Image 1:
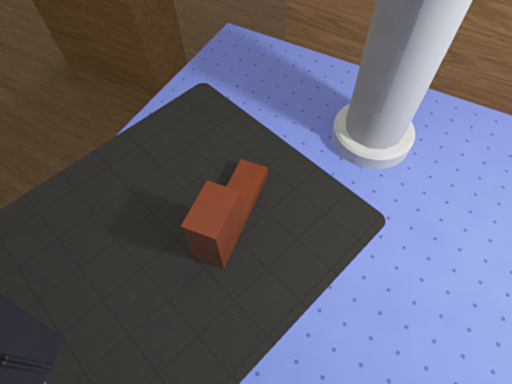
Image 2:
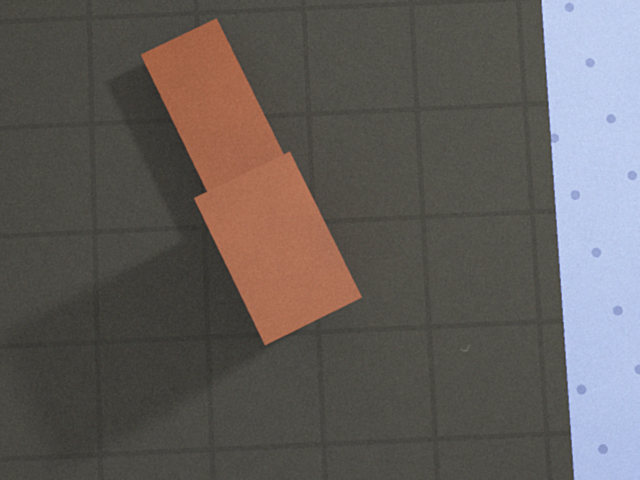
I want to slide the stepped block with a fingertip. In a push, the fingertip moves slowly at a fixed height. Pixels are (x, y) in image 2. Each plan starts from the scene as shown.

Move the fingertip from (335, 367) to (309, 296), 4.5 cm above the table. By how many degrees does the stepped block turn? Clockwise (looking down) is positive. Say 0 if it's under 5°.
0

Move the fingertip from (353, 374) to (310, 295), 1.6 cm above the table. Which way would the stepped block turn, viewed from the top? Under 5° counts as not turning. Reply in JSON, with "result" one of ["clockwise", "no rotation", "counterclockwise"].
{"result": "no rotation"}

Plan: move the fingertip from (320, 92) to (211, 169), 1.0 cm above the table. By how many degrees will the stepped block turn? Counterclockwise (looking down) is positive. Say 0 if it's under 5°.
30

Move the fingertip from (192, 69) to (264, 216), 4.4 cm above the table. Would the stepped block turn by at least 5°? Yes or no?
No

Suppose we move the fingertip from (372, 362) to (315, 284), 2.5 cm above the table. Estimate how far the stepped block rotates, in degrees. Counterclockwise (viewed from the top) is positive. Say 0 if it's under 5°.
0

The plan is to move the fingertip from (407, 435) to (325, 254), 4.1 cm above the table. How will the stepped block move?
It slides, and turns counterclockwise by about 10° (seen from above).

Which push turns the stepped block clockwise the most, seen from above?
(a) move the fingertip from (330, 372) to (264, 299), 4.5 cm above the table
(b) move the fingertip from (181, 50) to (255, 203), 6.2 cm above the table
(a)
